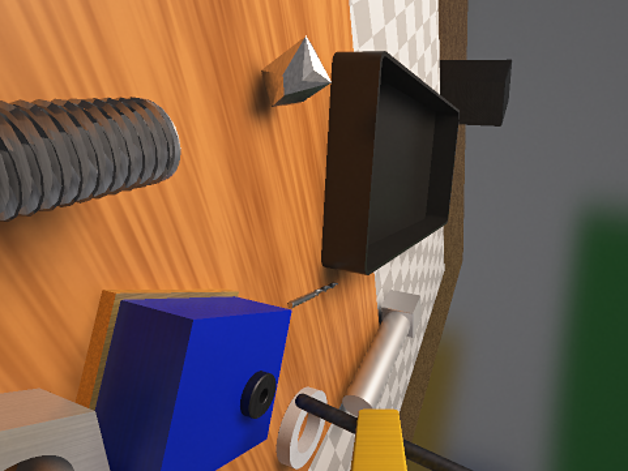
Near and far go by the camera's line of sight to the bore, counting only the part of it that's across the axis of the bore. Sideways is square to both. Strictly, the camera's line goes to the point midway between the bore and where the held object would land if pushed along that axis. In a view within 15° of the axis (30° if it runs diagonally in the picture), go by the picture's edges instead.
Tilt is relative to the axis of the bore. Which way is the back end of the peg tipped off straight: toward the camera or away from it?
The back end is tipped away from the camera.
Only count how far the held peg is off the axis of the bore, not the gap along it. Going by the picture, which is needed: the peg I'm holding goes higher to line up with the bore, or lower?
lower
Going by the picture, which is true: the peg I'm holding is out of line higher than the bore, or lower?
higher
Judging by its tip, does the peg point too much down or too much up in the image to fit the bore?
up
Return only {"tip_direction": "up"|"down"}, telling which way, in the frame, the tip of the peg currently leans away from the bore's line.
{"tip_direction": "up"}
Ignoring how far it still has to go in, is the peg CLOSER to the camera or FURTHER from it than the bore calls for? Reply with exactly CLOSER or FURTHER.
FURTHER
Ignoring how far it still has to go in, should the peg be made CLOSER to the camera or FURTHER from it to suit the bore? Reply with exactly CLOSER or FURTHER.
CLOSER
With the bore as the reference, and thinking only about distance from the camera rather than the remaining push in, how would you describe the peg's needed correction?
Closer to the camera
